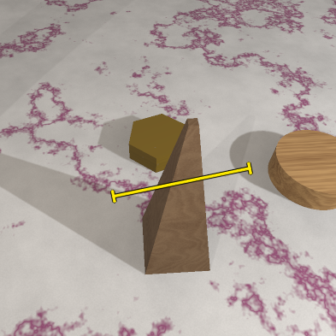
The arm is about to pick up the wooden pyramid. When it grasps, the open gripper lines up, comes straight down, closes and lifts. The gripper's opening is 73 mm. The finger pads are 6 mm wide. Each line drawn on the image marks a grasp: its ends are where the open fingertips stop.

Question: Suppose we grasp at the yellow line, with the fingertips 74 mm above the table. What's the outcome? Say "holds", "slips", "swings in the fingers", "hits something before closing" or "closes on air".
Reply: holds
